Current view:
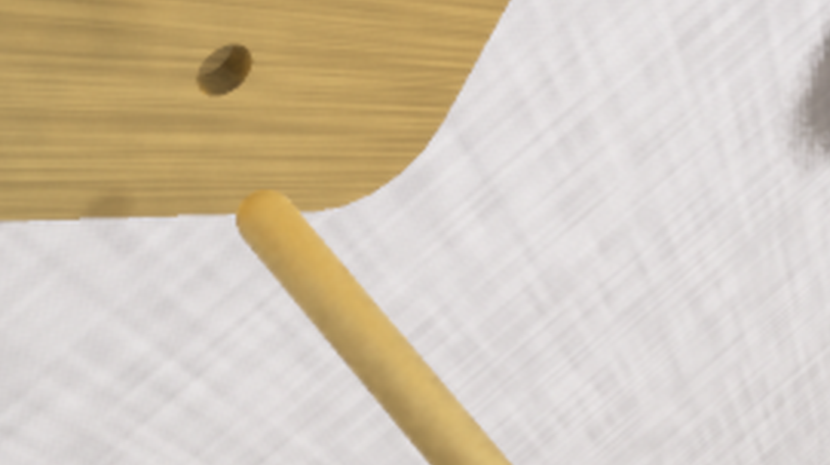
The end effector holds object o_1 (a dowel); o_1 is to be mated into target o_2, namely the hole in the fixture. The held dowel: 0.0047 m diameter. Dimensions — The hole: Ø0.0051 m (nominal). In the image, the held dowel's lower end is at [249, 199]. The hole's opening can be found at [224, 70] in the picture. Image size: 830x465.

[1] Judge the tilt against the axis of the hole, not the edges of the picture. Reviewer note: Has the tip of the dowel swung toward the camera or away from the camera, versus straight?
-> The tip has swung 6° toward the camera.
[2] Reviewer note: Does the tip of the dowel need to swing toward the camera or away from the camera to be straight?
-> The tip needs to swing 6° away from the camera.
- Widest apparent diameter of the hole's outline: 63 px
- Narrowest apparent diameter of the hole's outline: 42 px
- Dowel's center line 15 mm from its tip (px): [363, 336]
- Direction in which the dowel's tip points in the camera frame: [-0.63, -0.74, 0.24]
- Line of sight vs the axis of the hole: 51°
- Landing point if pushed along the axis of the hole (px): [172, 105]
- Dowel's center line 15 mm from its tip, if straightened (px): [357, 330]
